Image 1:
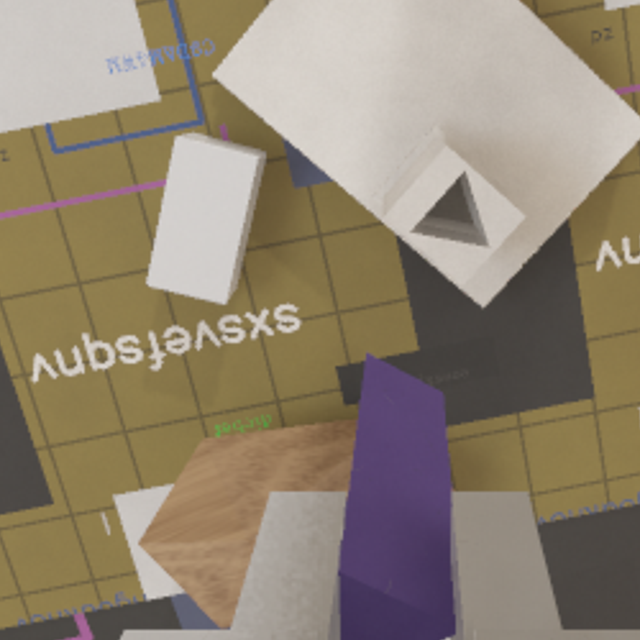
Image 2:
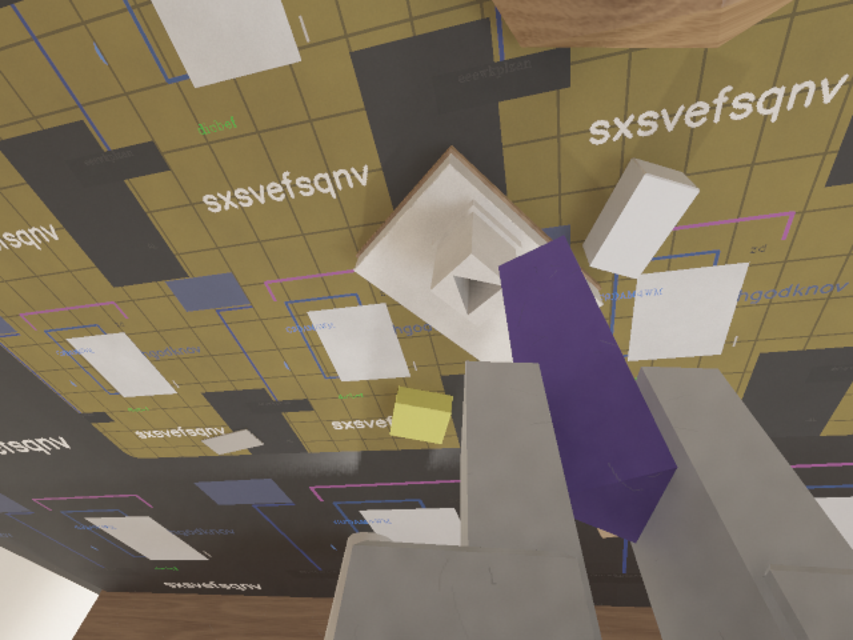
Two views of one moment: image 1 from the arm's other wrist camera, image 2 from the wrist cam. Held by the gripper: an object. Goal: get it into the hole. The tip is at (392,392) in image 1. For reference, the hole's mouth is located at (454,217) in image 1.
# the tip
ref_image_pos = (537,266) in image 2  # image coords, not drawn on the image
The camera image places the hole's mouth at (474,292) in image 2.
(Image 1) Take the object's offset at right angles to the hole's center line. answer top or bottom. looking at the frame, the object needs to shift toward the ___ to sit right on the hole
top

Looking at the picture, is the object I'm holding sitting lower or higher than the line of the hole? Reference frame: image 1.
lower

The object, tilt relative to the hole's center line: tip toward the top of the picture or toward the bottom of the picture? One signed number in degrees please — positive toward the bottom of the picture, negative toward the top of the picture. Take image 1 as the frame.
-4.5

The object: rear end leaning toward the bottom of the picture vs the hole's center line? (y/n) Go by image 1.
yes

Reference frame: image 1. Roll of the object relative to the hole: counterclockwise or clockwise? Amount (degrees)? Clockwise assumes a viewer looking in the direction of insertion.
41.5 deg counterclockwise

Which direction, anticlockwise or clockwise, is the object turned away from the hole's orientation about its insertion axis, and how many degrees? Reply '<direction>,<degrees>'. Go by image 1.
anticlockwise,41.5

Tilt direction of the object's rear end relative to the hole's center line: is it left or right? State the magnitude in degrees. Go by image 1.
2.2 deg left
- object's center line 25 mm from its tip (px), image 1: (389,454)
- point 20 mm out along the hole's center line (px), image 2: (474,327)
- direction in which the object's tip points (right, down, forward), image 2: [0.07, -0.58, 0.81]
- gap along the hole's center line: 31 mm
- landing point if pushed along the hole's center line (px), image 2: (528,215)
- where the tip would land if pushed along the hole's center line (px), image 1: (390,345)

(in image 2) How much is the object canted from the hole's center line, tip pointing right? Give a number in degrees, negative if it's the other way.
-2.8

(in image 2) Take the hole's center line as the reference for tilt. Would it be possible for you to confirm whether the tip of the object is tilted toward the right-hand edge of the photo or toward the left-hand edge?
It is tilted toward the left-hand edge.
